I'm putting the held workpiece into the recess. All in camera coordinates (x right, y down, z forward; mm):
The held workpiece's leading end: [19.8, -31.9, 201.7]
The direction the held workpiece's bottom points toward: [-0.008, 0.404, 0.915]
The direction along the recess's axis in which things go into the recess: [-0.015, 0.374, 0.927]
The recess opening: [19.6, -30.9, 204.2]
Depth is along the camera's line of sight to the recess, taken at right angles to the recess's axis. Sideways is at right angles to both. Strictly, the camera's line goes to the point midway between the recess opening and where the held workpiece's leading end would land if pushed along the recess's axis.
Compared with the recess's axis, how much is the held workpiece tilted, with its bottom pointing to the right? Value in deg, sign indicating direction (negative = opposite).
+1
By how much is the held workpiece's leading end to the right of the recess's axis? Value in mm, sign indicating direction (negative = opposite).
+0.2
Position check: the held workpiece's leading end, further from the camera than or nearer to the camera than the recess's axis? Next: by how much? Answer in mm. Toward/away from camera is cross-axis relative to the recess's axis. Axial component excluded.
0.0 mm
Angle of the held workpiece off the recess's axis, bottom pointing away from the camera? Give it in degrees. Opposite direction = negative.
-2
